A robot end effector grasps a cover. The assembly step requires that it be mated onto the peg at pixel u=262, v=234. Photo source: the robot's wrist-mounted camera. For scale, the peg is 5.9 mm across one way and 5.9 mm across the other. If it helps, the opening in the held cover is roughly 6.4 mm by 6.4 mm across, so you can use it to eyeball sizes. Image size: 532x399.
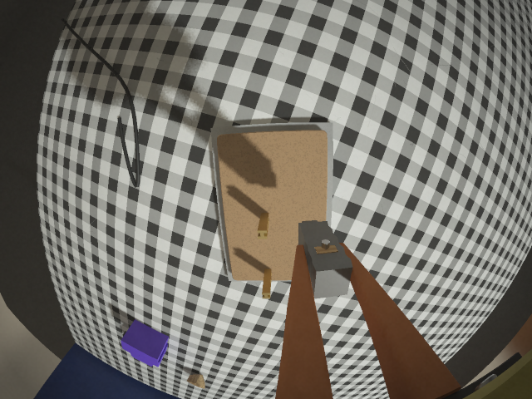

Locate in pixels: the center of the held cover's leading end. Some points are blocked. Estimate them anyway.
[309, 227]

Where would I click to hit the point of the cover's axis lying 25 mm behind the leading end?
[318, 248]

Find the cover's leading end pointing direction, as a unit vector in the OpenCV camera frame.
[-0.02, -0.33, 0.94]

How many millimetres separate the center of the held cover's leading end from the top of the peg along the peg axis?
0.6 mm

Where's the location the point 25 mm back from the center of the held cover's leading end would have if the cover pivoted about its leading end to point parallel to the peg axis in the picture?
[315, 247]

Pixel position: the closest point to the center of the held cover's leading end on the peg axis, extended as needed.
[262, 235]

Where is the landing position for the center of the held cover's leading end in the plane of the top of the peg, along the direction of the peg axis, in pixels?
[309, 227]

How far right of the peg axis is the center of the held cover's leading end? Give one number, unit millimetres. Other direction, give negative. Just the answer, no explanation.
29.9

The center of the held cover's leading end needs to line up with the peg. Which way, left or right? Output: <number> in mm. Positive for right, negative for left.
-29.9

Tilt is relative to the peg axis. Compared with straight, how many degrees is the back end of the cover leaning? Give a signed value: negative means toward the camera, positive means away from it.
+3°

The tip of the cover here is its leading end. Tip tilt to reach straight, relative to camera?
3° away from the camera.

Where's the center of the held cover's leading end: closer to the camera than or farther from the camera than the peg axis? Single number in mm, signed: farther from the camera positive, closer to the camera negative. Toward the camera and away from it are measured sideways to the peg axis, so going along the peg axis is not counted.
-3.1

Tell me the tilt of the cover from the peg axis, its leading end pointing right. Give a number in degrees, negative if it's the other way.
-4

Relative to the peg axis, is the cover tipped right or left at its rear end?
right

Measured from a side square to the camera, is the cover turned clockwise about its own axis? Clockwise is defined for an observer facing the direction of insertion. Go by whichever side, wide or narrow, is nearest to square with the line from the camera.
yes
